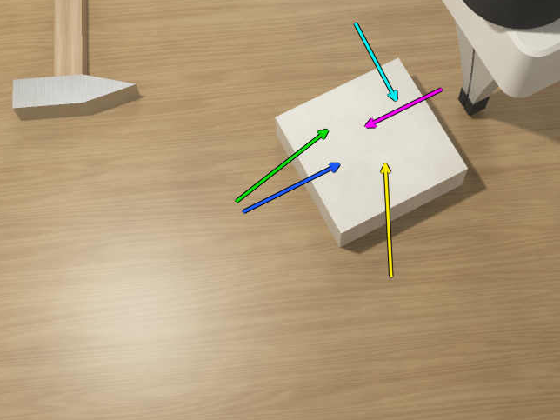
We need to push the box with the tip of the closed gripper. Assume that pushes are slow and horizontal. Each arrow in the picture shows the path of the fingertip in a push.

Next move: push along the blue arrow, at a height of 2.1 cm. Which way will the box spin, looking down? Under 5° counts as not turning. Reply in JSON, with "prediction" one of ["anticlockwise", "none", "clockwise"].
{"prediction": "none"}

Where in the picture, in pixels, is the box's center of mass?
(369, 151)
